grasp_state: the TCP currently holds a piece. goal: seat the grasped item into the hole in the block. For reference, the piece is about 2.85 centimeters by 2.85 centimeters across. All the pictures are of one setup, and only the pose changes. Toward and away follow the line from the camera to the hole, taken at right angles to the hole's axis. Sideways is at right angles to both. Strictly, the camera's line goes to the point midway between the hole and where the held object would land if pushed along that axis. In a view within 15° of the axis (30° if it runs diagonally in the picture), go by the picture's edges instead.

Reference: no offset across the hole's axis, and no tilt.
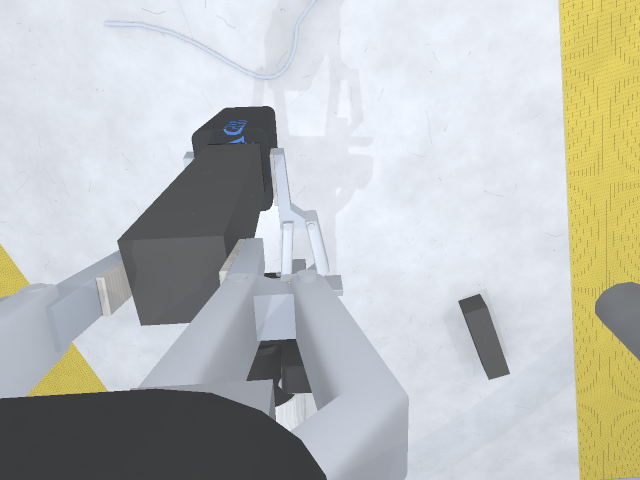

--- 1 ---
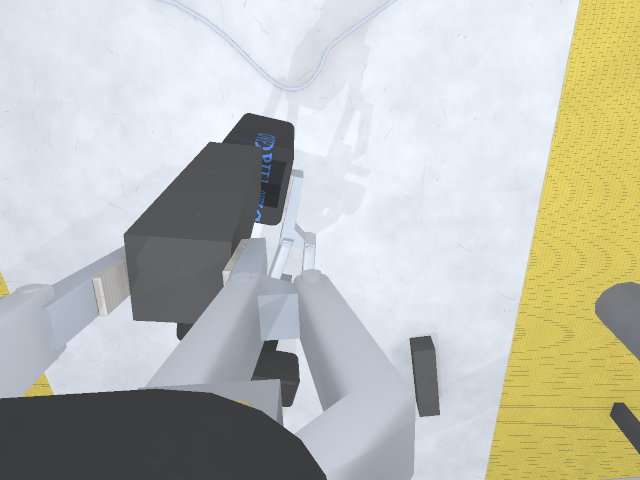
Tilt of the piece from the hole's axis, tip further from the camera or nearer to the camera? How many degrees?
0°
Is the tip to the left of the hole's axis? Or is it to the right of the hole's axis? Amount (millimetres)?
13.2 mm left
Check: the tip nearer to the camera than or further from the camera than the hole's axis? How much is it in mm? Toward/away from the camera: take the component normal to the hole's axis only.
3.2 mm nearer
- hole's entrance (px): [257, 181]

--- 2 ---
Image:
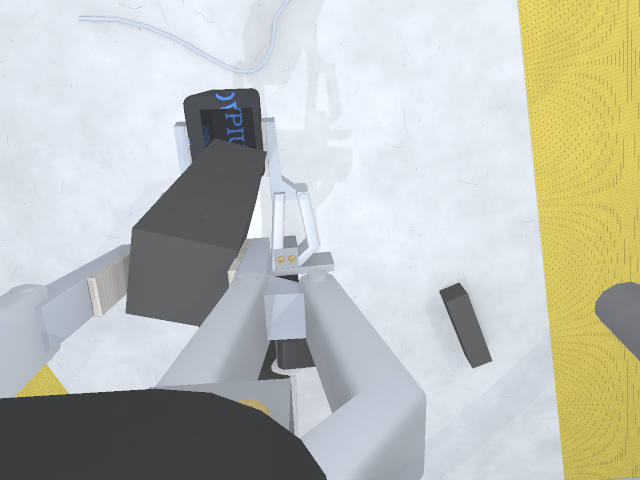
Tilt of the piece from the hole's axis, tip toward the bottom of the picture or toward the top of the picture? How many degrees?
3° up
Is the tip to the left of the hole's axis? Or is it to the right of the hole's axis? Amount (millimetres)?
3.3 mm right
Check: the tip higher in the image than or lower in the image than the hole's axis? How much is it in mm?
17.4 mm lower
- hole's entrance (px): [229, 135]

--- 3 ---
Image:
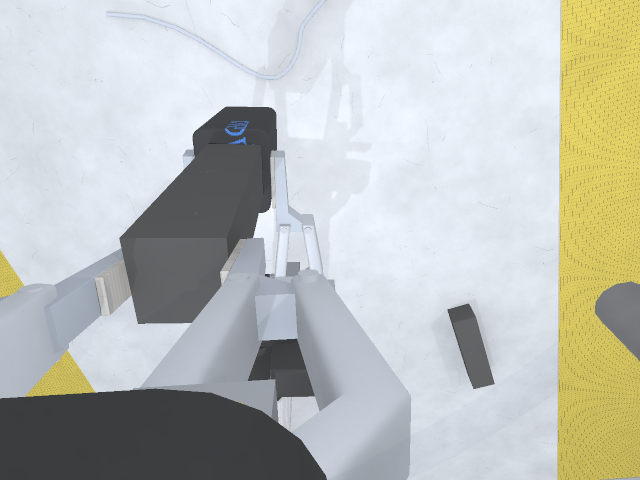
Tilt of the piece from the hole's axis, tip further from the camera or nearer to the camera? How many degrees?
0°
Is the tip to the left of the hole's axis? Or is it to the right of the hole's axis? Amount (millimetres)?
0.0 mm
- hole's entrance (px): [236, 169]

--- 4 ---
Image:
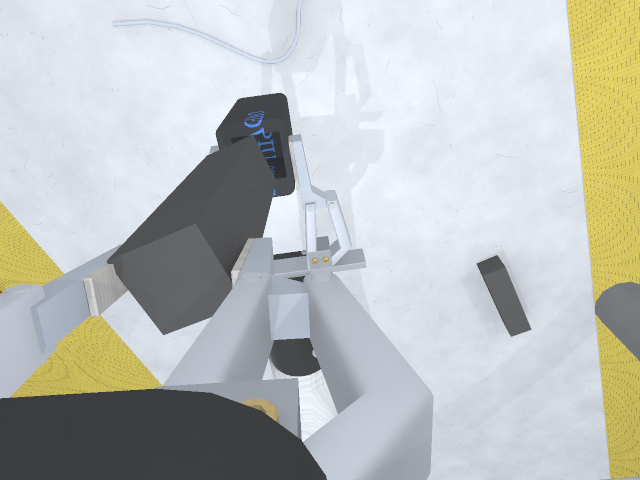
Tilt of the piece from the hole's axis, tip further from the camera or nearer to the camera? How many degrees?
2° further
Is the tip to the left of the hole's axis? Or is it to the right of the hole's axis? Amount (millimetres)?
7.8 mm left
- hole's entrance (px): [259, 158]
